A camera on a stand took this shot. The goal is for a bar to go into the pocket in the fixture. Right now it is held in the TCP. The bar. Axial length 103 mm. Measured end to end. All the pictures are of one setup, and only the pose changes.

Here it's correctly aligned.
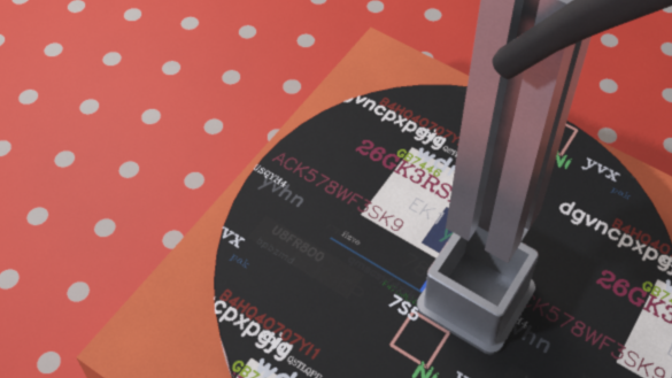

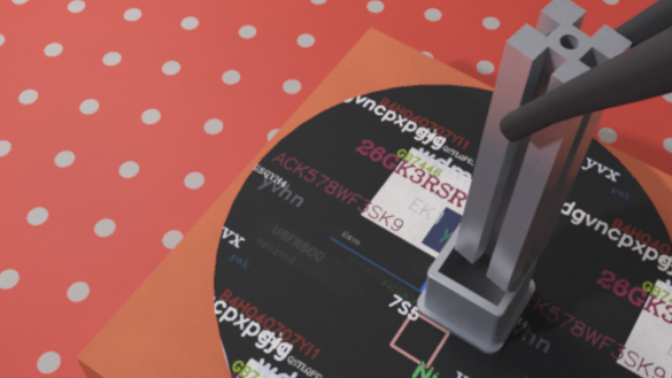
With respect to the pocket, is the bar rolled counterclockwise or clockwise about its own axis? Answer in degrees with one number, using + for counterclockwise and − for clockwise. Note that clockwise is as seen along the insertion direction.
-11
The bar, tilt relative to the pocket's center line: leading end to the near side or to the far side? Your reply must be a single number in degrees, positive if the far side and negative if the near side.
3
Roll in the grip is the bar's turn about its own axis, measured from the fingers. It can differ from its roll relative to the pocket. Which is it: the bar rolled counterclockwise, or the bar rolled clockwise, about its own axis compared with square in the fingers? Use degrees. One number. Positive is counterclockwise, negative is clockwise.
0
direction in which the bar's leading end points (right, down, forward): [-0.05, 0.61, 0.79]

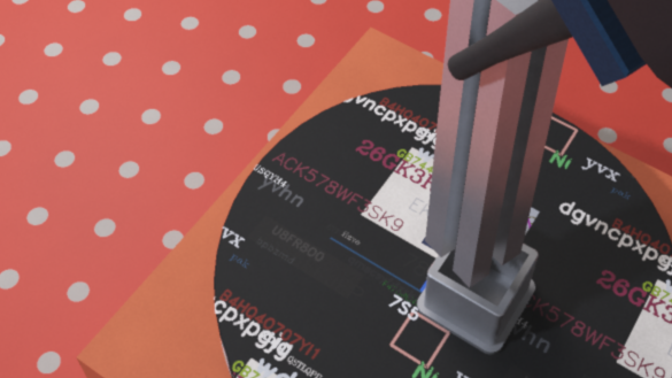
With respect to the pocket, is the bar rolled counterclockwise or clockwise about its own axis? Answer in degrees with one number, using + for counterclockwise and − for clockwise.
-20
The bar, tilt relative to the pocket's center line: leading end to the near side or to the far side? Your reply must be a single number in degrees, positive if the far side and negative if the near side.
-6
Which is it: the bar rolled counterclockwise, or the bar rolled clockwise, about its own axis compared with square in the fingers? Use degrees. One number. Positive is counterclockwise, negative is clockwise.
0
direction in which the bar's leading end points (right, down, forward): [-0.03, 0.73, 0.68]

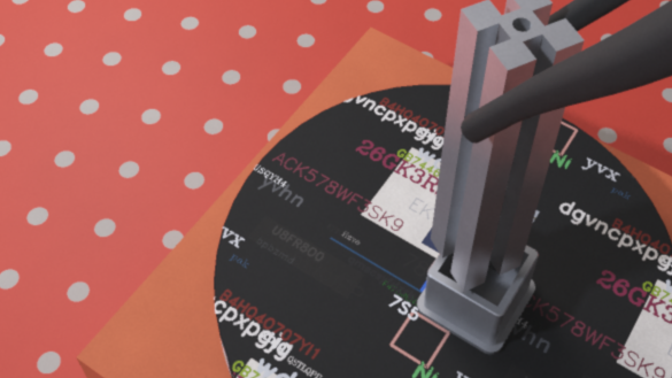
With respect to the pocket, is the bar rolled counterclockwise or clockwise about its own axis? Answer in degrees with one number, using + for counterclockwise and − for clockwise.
-30
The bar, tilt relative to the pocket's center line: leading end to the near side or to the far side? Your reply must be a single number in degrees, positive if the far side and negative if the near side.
0
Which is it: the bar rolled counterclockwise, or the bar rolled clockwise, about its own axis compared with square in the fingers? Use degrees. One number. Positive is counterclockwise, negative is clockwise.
-30
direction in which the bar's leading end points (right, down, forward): [-0.03, 0.66, 0.76]
